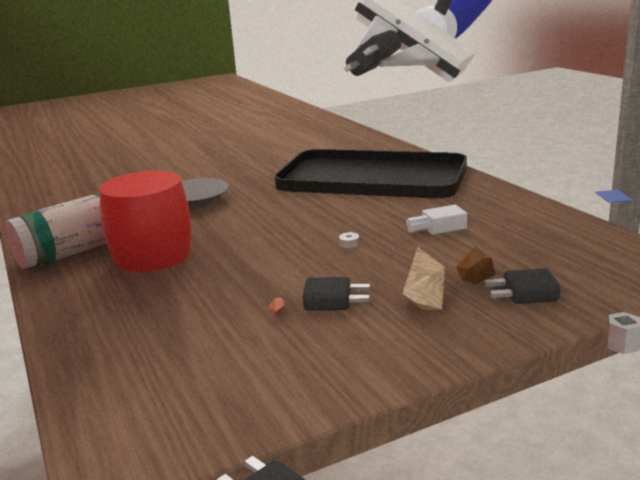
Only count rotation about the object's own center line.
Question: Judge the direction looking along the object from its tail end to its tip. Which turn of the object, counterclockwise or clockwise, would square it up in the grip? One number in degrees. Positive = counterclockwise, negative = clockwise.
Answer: -21
